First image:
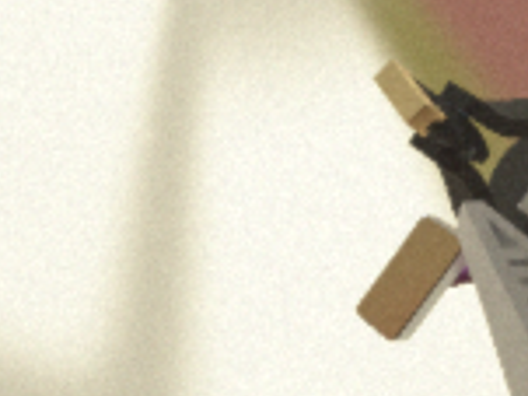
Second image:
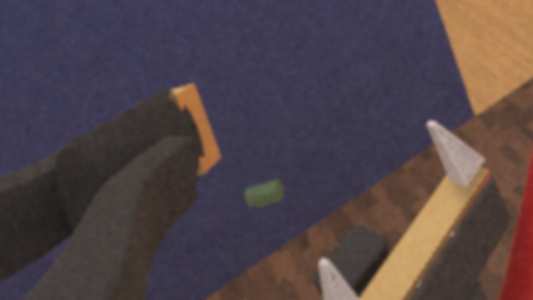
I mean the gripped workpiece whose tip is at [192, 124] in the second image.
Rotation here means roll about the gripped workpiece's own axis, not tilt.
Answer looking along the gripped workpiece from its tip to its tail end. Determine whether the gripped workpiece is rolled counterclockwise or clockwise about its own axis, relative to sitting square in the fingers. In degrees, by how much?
clockwise, 16°

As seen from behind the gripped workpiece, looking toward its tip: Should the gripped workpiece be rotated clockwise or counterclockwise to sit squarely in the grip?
clockwise
